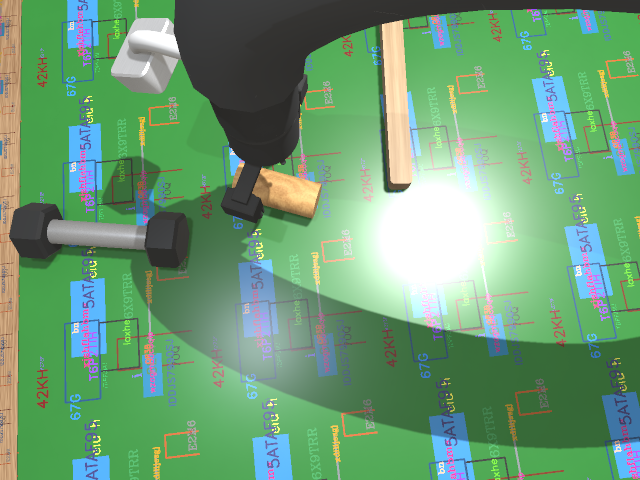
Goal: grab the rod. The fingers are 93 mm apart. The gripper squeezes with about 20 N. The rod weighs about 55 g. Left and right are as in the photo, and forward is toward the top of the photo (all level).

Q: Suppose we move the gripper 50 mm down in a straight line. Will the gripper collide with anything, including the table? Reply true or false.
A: false
